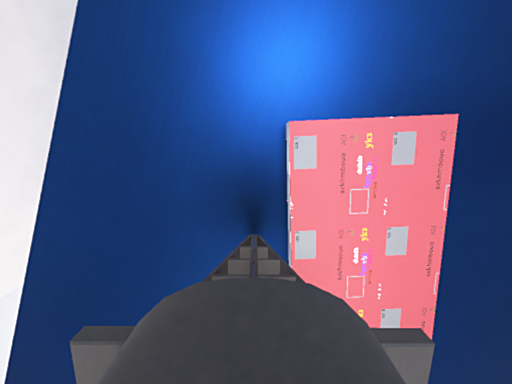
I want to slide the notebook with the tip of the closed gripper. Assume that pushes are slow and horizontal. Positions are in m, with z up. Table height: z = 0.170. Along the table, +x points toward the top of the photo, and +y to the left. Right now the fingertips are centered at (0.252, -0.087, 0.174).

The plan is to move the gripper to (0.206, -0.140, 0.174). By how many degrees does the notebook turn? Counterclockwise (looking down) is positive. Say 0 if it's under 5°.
22

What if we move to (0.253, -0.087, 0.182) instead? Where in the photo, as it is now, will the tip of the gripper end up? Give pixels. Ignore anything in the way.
(254, 243)
